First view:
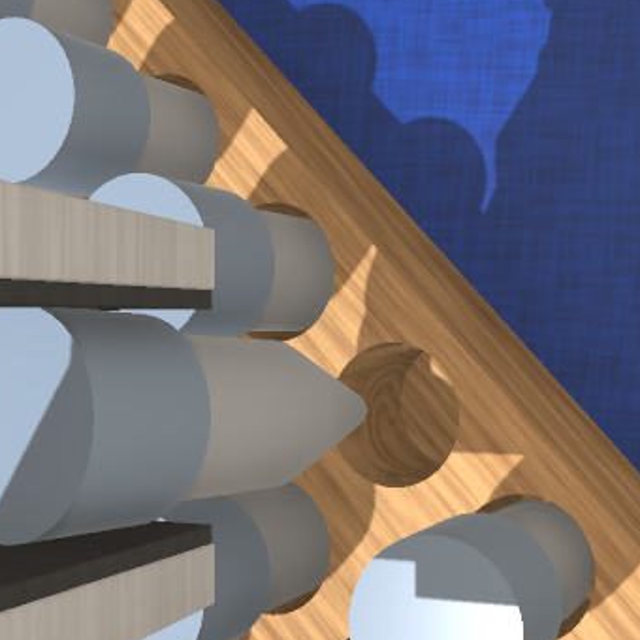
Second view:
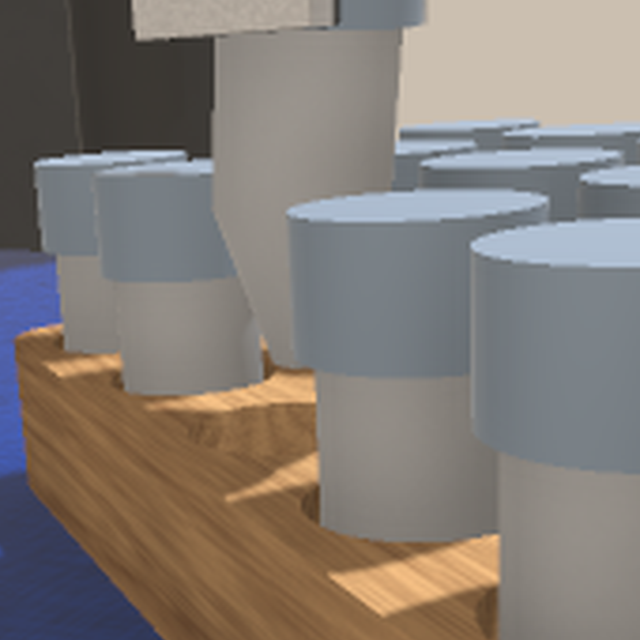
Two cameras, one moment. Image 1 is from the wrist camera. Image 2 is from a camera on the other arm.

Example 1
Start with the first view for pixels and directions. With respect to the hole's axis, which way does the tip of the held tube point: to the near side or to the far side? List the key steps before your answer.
Tip at [353, 410]
50 mm back along its center line: [56, 421]
If it were straight, that would be at [93, 451]
The difference has a component of 36.5 px to the far side
At about 7.25 px/mm, that's 36.5 / 7.25 = 5.0 mm
Its back end leans asin(5.0 / 50) = 6° that way, so its tip points to the near side
Answer: Near side

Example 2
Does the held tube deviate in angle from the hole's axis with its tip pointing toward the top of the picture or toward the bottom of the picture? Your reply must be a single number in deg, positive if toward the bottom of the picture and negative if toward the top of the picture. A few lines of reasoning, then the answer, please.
Tip at [353, 410]
50 mm back along its center line: [56, 421]
If it were straight, that would be at [93, 451]
The difference has a component of 36.8 px toward the top of the picture
At about 9.1 px/mm, that's 36.8 / 9.1 = 4.0 mm
Its back end leans asin(4.0 / 50) = 5° that way, so its tip points toward the bottom of the picture
Answer: 5
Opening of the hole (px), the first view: [393, 414]
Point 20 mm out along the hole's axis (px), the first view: [323, 427]
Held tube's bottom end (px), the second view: [293, 361]
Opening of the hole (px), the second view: [286, 426]
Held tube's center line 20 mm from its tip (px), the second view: [300, 201]
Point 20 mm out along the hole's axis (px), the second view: [279, 271]
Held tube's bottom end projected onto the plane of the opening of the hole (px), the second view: [296, 430]
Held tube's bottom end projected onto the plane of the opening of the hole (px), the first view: [382, 405]
